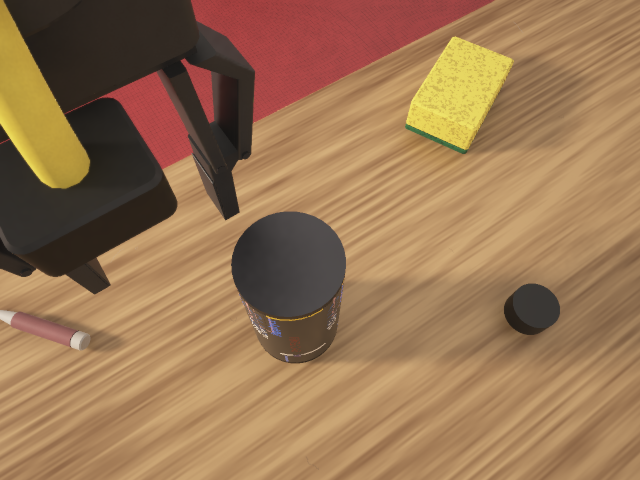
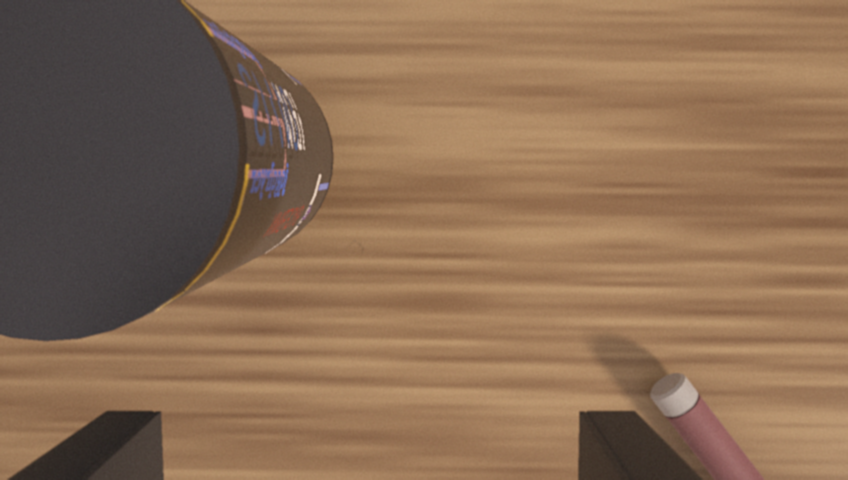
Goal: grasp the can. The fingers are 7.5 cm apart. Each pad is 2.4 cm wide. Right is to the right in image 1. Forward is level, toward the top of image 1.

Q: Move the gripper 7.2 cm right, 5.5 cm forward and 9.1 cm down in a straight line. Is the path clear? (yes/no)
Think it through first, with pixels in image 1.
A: Path of the gripper's tip: (161, 237) to (289, 226)
Height above the table: 11.5 cm to 2.4 cm
Nothing is in the way.
Answer: yes
